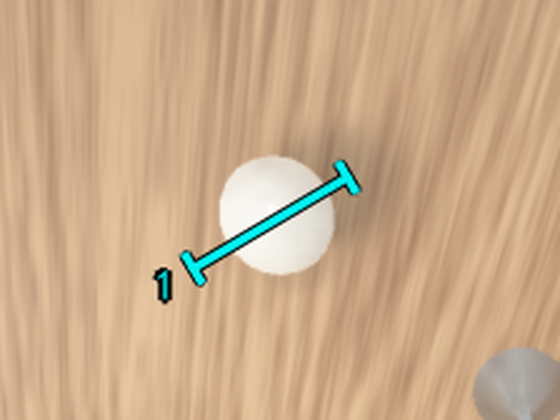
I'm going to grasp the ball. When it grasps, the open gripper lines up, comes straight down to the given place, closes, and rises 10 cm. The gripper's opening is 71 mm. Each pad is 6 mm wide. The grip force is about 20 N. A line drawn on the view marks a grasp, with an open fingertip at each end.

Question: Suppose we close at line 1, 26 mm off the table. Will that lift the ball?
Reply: Yes.
